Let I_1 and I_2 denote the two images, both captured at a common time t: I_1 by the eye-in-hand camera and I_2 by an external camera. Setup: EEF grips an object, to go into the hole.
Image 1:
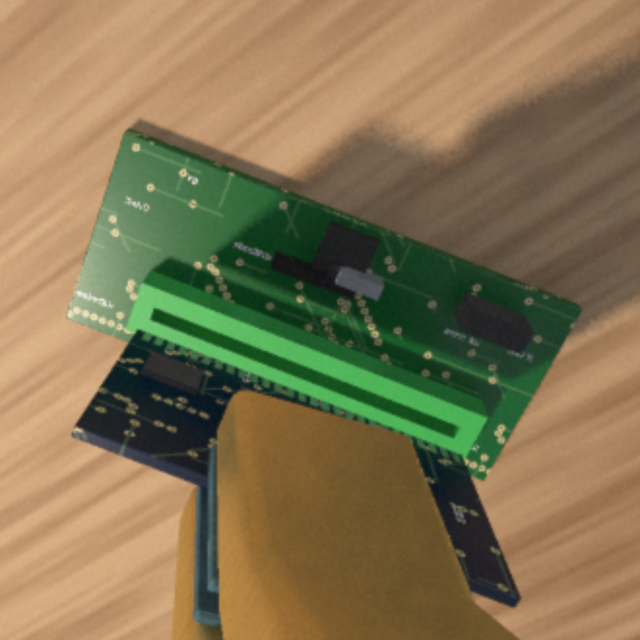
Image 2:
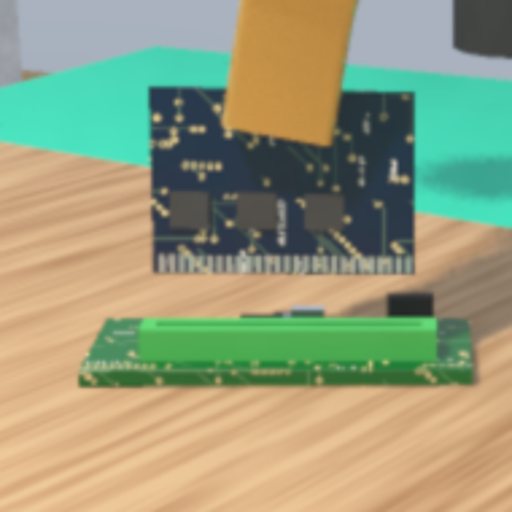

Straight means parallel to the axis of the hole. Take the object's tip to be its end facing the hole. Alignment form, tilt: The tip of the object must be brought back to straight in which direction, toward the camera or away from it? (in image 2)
The tip must be brought back 6° away from the camera.
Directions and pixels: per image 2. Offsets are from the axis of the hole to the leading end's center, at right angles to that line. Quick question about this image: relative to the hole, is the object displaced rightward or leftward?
It's displaced leftward.
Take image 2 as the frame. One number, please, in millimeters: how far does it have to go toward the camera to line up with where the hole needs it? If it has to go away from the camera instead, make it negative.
+0.9 mm
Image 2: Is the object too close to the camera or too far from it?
Too far
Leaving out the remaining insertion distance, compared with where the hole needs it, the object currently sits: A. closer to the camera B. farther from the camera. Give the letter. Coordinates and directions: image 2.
B
